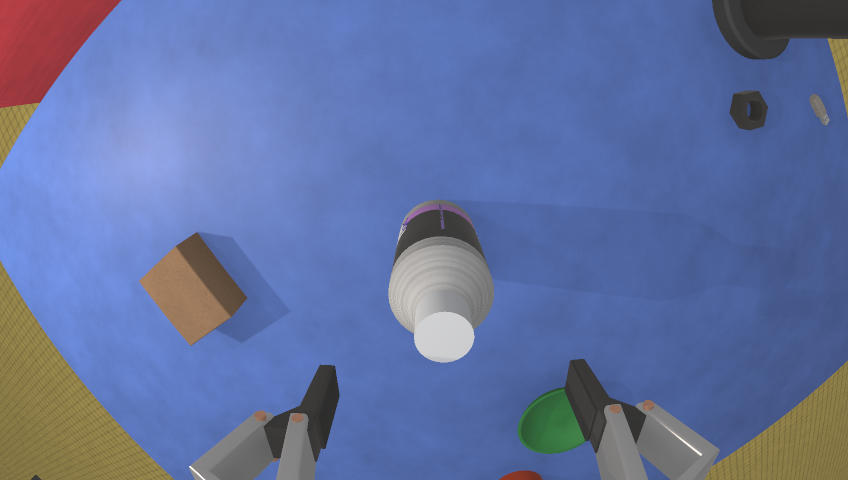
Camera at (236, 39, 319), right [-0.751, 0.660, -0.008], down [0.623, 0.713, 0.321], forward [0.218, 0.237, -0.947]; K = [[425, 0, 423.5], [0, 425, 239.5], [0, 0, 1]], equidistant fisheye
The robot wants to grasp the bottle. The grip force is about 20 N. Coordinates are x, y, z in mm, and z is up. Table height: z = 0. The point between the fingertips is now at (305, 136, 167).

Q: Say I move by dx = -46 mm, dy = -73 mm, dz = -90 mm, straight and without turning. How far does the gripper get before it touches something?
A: All the way

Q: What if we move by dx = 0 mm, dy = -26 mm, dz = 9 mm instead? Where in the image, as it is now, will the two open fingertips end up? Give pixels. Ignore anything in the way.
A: (289, 354) and (541, 353)

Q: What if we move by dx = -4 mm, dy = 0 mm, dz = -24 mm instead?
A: (351, 348) and (560, 343)

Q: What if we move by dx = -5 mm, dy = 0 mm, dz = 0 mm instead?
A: (345, 375) and (575, 369)

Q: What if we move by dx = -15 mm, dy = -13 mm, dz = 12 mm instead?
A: (334, 359) and (588, 353)

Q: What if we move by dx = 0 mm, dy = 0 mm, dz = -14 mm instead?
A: (342, 363) and (559, 358)

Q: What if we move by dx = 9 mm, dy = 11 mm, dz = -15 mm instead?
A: (347, 386) and (556, 381)

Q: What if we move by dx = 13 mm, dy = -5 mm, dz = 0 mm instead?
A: (312, 387) and (539, 385)

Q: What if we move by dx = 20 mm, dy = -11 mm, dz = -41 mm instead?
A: (312, 341) and (505, 340)
